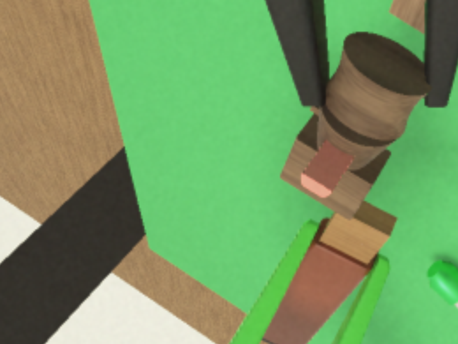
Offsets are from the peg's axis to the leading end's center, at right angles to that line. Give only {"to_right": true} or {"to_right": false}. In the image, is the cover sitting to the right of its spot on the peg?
{"to_right": false}

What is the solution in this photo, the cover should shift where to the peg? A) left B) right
B

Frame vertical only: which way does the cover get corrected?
Toward the bottom

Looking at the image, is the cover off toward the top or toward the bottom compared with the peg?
It's off toward the top of the image.

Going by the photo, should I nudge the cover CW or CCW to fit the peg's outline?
Nudge it 5.6° CCW.

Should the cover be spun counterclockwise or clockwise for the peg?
Counterclockwise

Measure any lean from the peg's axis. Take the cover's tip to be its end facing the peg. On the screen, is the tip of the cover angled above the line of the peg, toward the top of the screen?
No

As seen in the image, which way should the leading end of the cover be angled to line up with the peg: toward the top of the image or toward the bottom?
top

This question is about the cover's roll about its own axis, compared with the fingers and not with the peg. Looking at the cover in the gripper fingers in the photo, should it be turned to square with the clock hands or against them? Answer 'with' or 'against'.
against

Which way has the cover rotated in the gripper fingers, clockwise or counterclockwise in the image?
Clockwise
